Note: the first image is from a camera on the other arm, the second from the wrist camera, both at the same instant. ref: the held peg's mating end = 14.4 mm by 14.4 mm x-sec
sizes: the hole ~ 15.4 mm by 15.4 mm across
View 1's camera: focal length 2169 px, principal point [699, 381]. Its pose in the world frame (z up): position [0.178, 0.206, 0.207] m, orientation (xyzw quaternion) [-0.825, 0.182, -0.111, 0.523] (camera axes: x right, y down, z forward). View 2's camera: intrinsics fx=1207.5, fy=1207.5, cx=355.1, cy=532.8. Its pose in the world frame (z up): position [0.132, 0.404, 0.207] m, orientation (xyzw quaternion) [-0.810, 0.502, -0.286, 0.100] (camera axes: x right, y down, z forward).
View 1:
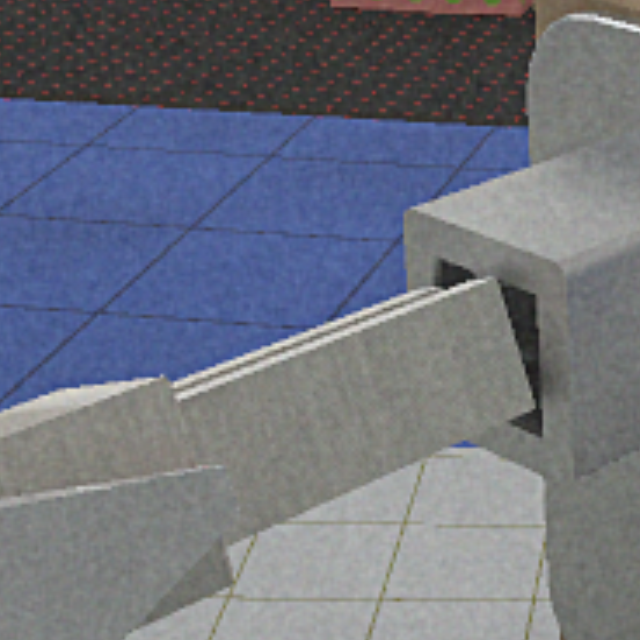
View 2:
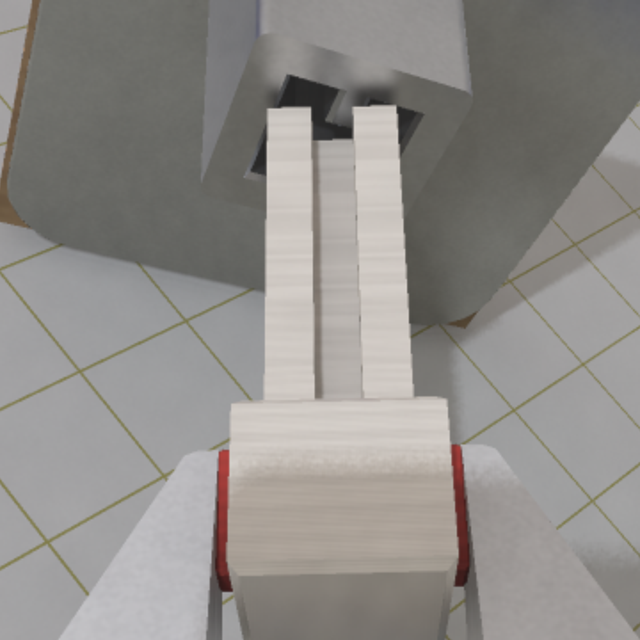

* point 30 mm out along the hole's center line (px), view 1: [261, 440]
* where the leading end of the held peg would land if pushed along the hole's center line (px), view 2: [332, 144]
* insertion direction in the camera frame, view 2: [-0.03, -0.88, 0.47]
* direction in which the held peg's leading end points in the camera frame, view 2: [-0.03, -0.88, 0.47]
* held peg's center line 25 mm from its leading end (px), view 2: [337, 325]

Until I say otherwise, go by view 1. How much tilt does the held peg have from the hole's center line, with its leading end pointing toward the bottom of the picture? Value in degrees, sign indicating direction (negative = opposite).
0

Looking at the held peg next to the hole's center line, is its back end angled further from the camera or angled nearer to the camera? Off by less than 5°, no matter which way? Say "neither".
neither

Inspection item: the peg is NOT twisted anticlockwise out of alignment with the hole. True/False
False

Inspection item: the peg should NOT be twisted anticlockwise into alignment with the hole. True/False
True
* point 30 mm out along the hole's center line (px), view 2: [336, 352]
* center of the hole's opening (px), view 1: [487, 346]
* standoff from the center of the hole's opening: 2 mm
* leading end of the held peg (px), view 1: [474, 348]
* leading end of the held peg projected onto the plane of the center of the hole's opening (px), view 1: [486, 343]
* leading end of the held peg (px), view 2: [333, 155]
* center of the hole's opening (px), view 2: [331, 146]

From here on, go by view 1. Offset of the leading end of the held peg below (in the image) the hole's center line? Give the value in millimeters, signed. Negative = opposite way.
0
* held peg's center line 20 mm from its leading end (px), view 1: [327, 409]

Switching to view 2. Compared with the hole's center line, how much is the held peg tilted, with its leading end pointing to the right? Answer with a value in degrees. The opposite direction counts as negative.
0

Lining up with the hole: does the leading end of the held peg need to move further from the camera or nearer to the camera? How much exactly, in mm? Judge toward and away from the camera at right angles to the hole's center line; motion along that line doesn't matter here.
0 mm
